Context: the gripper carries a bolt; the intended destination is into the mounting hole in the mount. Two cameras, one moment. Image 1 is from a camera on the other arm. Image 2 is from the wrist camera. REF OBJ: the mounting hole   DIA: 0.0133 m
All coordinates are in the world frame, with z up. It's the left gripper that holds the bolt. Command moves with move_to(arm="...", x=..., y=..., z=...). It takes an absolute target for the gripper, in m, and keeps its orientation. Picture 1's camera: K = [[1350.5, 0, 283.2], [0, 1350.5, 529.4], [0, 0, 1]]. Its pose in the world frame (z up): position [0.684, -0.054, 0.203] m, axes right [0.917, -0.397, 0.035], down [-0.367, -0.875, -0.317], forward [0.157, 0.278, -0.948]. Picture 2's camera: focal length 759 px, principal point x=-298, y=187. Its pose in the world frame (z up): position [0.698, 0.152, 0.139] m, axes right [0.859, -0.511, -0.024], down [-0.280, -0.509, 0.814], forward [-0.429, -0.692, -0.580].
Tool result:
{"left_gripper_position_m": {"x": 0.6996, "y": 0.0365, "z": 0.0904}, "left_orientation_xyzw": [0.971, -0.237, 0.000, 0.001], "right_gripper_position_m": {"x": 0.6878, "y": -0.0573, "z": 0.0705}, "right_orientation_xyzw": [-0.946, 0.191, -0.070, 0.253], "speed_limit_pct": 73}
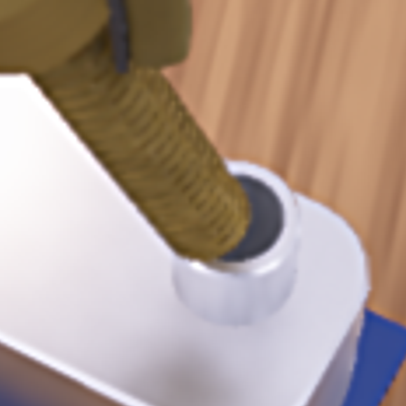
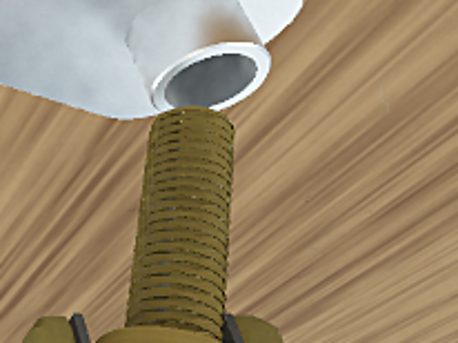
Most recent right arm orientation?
[-0.946, 0.191, -0.070, 0.253]

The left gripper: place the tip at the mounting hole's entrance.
move_to(arm="left", x=0.7042, y=0.0393, z=0.0845)
